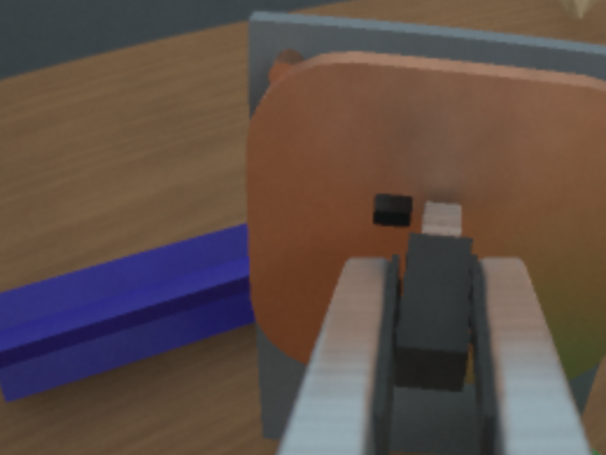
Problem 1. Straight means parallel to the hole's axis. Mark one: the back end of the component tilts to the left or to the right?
left
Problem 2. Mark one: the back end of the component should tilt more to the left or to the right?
right
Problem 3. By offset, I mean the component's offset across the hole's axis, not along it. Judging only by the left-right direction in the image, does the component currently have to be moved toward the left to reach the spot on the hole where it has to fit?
Yes
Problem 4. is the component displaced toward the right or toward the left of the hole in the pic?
toward the right
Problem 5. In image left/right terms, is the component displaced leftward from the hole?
No
